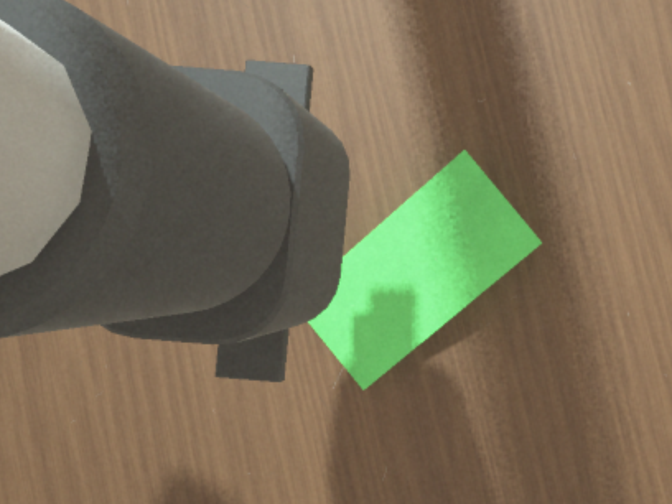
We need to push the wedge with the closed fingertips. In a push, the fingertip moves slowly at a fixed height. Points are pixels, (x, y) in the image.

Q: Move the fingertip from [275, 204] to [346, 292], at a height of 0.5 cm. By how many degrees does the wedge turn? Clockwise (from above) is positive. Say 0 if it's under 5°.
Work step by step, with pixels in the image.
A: In the image, it goes mostly down.
The center of mass is at [438, 253].
The push's line passes left of the center of mass.
Pushing down, left of the center of mass, turns it counterclockwise.
Answer: -17
